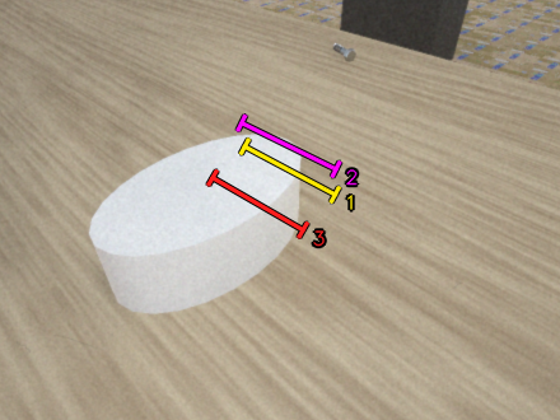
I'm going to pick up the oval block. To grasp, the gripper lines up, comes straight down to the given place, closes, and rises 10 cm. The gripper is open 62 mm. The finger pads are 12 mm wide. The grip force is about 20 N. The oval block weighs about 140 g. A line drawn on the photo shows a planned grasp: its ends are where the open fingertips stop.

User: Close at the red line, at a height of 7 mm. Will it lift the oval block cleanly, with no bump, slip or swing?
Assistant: Yes.
